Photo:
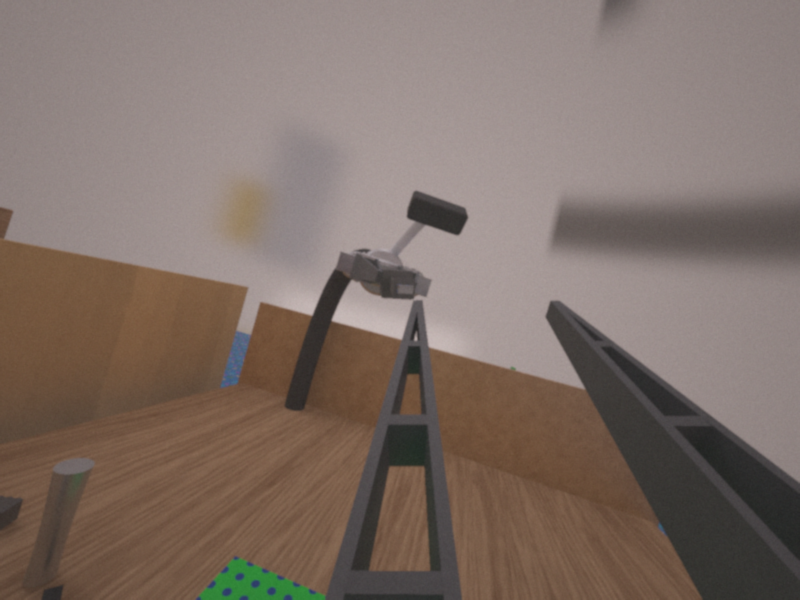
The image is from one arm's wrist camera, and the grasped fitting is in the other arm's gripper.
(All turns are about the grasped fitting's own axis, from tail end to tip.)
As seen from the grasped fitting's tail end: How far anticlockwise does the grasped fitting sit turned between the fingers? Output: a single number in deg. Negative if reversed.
-13
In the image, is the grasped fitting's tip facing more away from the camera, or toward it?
Toward
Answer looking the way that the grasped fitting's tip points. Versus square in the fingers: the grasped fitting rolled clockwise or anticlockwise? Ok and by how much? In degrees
Clockwise, 13°
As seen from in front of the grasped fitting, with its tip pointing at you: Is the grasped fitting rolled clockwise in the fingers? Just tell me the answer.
No
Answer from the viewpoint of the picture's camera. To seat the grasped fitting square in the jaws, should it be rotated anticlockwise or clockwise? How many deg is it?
Clockwise, 13°
